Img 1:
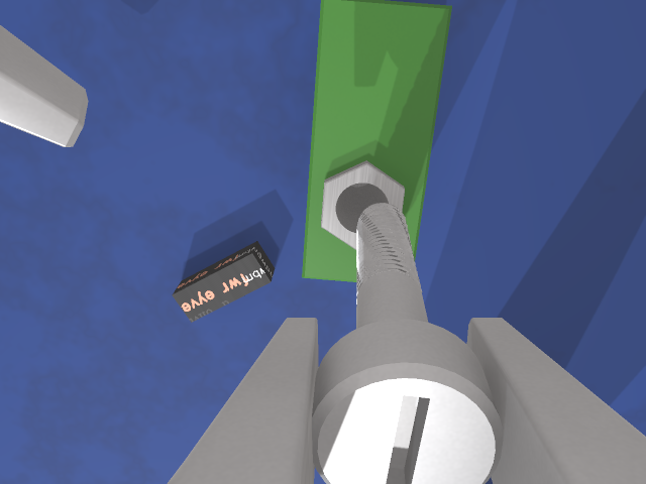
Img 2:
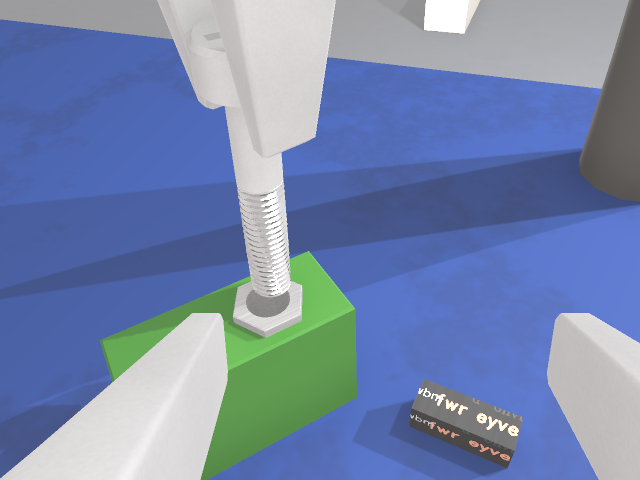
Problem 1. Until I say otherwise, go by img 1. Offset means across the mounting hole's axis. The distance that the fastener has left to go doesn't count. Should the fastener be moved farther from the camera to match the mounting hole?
No

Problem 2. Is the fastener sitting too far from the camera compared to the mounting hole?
Yes

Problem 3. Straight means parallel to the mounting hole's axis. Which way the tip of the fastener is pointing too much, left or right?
It points too much to the right.

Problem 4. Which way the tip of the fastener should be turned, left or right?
It should be turned to the left.

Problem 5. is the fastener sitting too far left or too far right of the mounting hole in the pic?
too far right

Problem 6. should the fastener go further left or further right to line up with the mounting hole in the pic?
further left

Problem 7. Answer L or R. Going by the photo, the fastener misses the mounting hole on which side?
R
